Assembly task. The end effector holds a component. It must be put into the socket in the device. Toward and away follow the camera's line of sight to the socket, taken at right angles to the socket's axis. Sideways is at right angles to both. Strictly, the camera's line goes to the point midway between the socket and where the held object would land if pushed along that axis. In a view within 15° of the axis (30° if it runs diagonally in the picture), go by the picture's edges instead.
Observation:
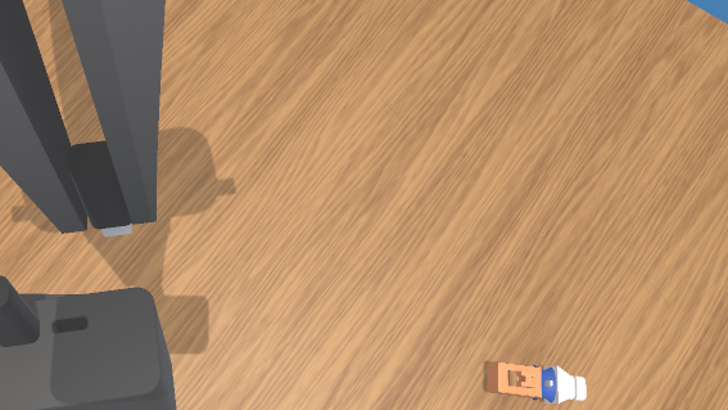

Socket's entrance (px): (69, 324)
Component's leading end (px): (118, 231)
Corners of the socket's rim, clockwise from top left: (52, 320), (86, 315), (87, 327), (52, 332)
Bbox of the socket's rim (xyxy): [52, 315, 87, 332]
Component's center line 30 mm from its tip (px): (96, 168)
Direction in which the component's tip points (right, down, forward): [0.02, 0.46, 0.89]
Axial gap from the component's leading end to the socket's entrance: 5.9 mm
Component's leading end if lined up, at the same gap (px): (64, 316)
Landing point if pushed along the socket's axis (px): (121, 242)
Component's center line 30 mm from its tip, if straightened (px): (96, 167)
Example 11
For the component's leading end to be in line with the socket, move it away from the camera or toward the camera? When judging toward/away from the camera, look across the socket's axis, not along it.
Toward
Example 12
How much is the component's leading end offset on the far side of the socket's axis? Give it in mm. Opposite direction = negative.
14.8
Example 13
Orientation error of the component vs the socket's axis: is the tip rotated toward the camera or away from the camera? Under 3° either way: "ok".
ok
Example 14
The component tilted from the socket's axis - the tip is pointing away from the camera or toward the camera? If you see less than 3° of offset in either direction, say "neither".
neither
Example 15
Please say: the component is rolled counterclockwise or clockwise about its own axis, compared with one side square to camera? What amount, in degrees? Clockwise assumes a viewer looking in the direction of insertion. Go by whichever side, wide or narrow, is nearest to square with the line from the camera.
Clockwise, 12°
